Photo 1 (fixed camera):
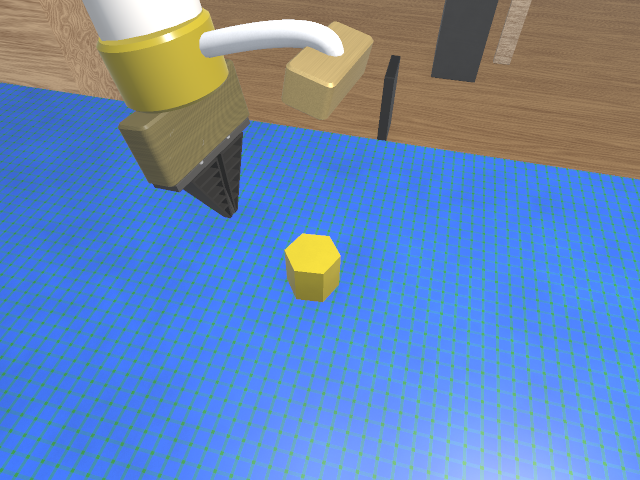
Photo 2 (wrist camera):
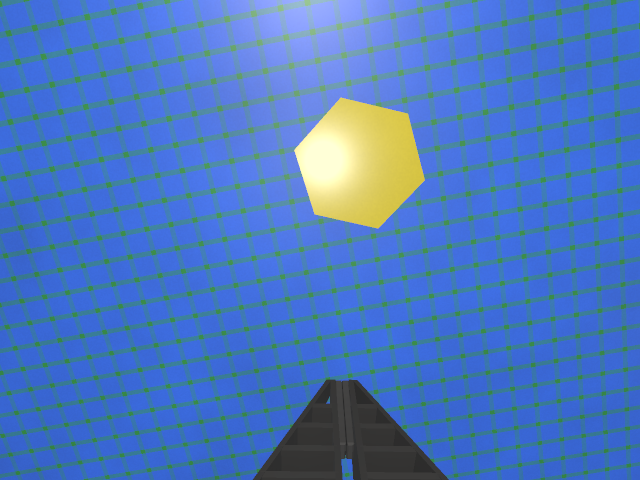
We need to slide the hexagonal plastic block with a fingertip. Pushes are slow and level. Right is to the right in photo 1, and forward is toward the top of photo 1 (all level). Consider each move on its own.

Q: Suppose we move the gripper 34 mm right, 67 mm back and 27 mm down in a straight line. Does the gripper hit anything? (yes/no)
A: no

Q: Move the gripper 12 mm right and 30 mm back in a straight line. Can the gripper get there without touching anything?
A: Yes

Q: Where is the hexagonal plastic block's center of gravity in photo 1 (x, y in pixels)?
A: (312, 267)

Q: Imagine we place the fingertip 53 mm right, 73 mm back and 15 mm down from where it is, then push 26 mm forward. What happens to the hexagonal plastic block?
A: It slides, and turns clockwise by about 30° (seen from above).

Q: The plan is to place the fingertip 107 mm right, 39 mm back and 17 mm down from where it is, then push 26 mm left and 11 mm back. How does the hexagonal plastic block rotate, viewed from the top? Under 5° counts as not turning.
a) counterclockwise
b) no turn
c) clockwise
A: c

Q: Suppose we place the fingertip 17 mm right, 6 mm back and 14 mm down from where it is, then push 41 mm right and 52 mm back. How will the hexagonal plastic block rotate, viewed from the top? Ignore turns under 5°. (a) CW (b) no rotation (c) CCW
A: c

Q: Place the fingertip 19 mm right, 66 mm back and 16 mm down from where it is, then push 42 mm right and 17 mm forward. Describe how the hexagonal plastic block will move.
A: It slides, and turns counterclockwise by about 5° (seen from above).

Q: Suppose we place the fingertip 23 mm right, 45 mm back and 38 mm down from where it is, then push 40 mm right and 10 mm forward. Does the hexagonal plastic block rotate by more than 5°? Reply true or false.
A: true
